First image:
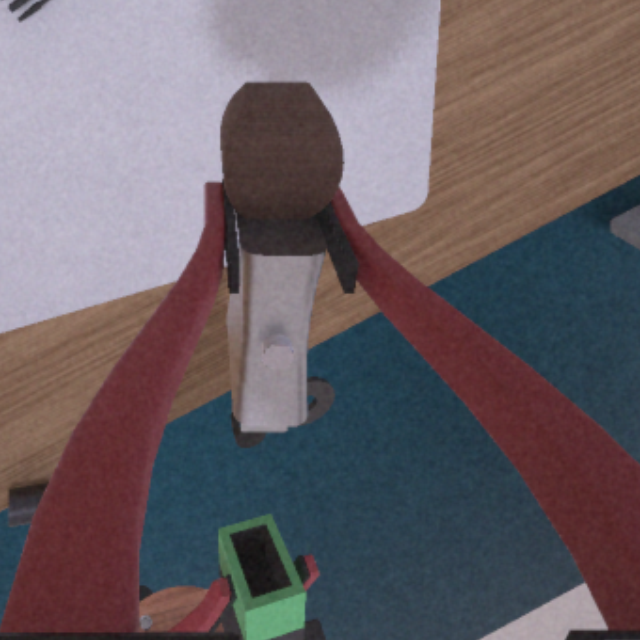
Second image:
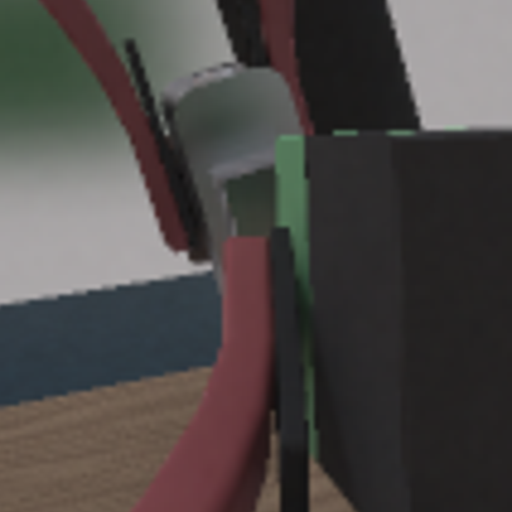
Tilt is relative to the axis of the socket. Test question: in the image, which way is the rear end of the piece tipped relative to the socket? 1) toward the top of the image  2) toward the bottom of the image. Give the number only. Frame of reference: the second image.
1
